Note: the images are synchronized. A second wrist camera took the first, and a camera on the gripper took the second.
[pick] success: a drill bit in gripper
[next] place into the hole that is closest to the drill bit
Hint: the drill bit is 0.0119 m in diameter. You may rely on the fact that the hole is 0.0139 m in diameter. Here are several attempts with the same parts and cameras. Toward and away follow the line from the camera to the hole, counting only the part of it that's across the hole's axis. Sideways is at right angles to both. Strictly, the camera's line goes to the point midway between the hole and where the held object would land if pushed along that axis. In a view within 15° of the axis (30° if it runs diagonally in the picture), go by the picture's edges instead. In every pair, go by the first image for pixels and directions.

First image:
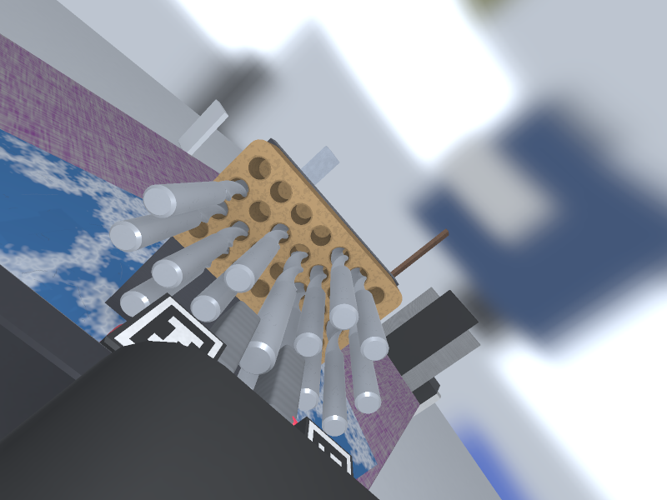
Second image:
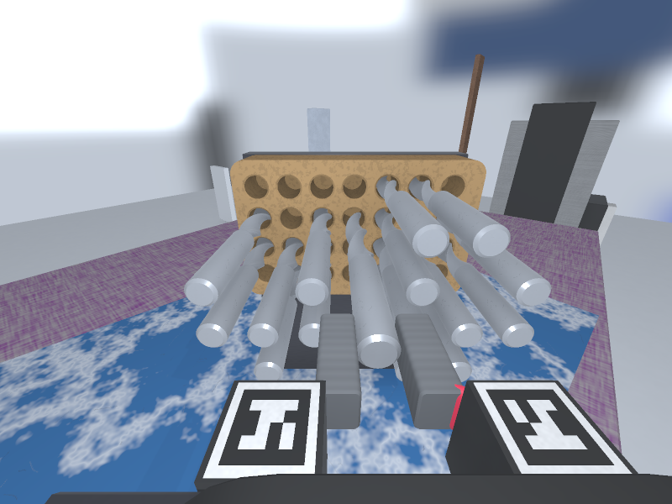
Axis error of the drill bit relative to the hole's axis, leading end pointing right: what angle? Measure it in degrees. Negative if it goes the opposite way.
0
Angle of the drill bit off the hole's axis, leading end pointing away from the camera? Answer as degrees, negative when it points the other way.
0
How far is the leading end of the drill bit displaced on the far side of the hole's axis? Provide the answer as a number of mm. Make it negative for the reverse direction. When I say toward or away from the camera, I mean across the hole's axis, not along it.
0.0
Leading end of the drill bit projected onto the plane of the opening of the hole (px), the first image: x=299, y=254
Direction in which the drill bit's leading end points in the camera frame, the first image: [0.00, -0.27, 0.96]

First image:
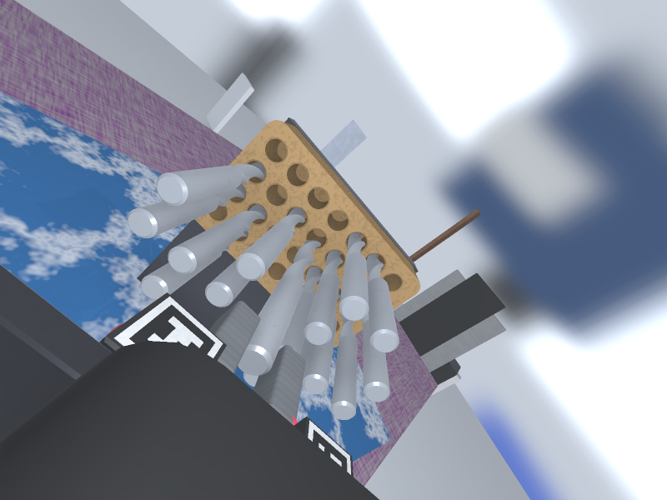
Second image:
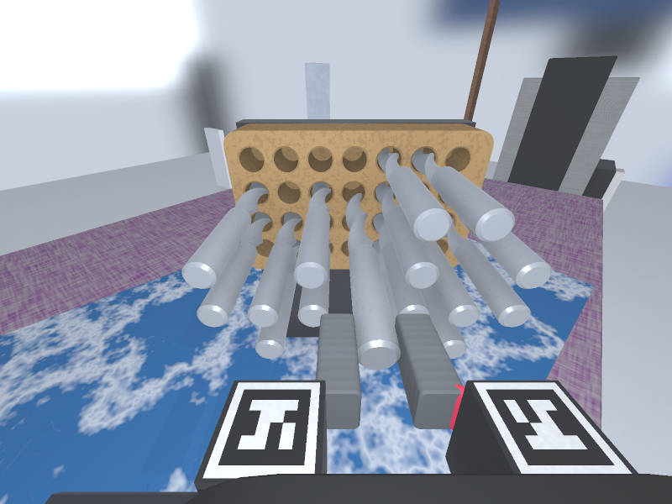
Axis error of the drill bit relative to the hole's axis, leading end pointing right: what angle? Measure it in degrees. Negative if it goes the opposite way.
0
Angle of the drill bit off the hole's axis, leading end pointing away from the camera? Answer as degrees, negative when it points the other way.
0
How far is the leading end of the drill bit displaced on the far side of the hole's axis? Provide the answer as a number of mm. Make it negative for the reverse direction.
3.1
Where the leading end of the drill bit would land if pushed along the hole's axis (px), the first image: x=313, y=242
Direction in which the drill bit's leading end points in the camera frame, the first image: [0.09, -0.34, 0.93]
